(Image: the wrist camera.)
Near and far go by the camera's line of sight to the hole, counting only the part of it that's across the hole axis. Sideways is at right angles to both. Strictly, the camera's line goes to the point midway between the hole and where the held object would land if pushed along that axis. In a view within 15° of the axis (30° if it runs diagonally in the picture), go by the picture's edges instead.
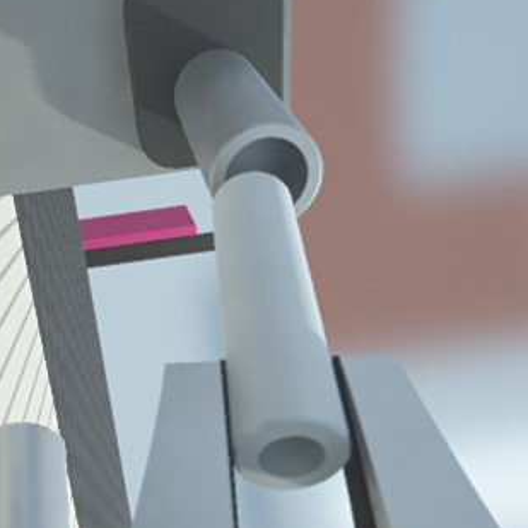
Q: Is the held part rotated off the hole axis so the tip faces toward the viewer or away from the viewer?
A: Toward
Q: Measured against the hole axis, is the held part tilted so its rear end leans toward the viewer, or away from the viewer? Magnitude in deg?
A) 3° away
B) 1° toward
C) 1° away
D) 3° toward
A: A
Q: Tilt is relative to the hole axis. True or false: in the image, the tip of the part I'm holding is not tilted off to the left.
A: True
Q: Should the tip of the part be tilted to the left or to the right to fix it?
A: The tip should be tilted to the left.
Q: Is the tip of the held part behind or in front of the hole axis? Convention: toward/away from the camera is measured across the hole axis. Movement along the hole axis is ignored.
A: Behind
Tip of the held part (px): [251, 207]
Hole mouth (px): [266, 179]
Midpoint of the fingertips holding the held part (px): [277, 372]
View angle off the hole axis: 26°
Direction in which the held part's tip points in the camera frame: [0.01, -0.70, 0.72]
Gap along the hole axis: 2.7 mm
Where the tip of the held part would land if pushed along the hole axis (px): [248, 201]
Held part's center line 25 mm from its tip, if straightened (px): [289, 283]
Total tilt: 10°
